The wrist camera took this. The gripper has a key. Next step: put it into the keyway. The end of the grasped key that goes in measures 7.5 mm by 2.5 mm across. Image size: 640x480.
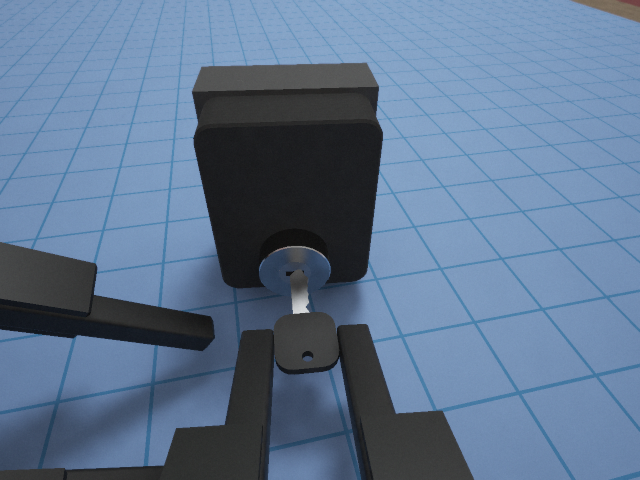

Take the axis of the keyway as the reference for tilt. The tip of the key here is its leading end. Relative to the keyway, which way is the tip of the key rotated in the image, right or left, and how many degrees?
Left, 2 degrees
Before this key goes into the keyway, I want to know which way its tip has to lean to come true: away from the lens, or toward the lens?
Away from the lens
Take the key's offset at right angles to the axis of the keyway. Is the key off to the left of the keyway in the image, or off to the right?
It's off to the right.
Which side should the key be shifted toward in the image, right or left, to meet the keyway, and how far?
Left, 2 mm
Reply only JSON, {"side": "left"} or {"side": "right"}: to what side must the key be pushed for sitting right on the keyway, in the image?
{"side": "left"}
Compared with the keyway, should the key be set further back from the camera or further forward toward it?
Further back
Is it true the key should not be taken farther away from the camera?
No
